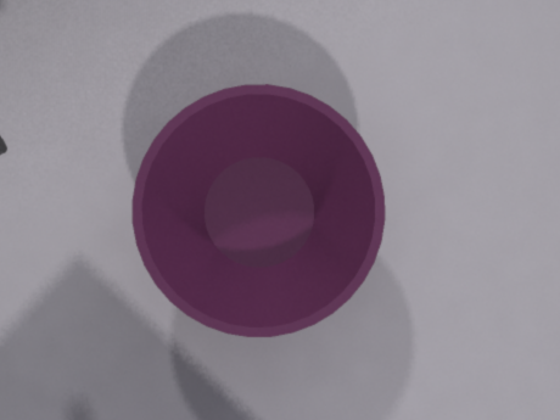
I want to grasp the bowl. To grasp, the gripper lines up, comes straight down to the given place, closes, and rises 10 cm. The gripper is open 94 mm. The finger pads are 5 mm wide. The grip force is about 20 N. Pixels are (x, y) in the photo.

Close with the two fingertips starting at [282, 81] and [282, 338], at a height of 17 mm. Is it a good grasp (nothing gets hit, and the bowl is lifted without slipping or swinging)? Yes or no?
Yes
